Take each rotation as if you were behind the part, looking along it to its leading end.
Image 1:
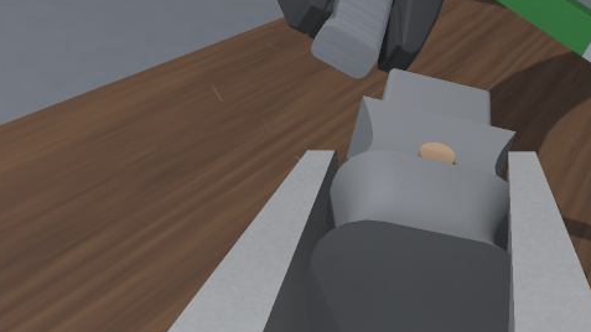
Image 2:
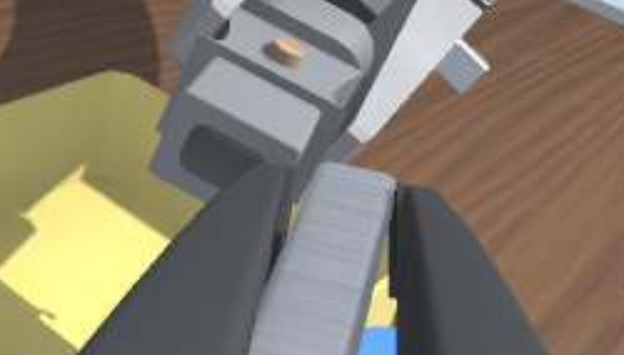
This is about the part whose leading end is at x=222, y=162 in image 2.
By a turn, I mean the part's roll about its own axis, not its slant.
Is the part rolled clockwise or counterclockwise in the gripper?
Clockwise
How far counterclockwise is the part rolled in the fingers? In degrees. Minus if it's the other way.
-15.8
